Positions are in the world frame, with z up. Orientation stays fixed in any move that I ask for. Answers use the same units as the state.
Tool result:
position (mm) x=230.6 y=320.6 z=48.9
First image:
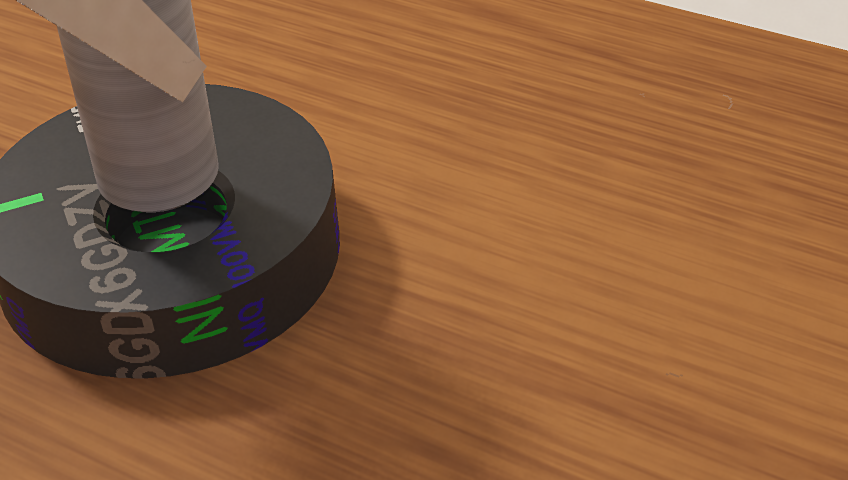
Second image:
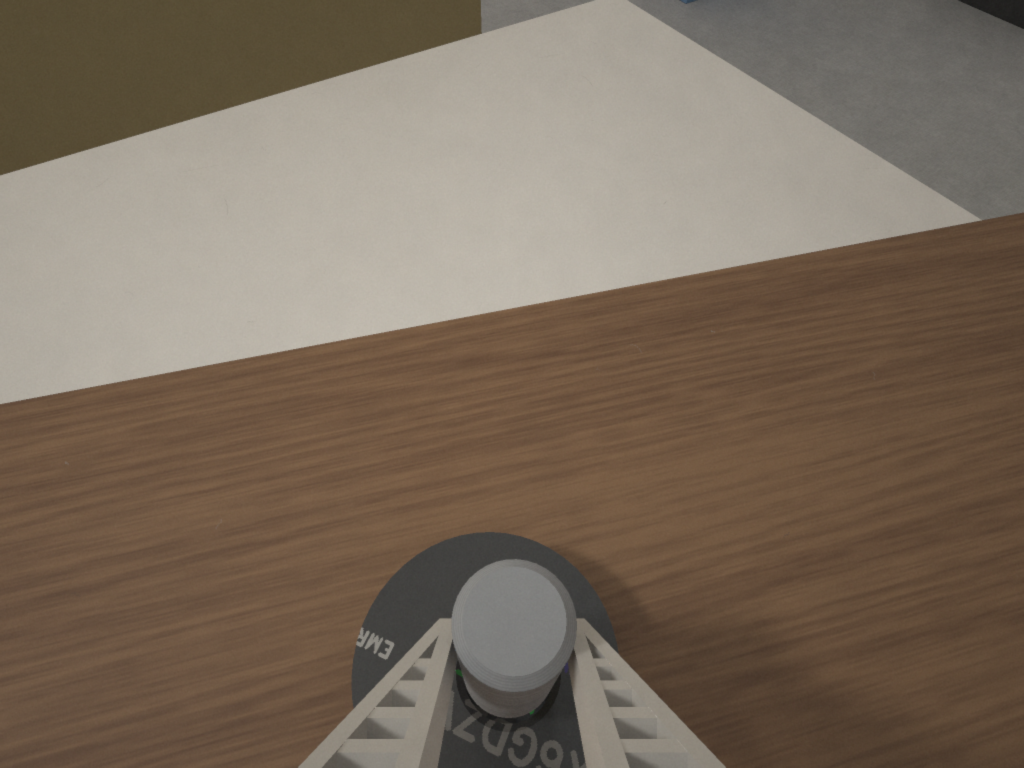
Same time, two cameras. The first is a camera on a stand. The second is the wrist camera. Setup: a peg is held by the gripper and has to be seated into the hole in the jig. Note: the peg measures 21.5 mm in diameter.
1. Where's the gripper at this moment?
x=230.6 y=320.6 z=48.9
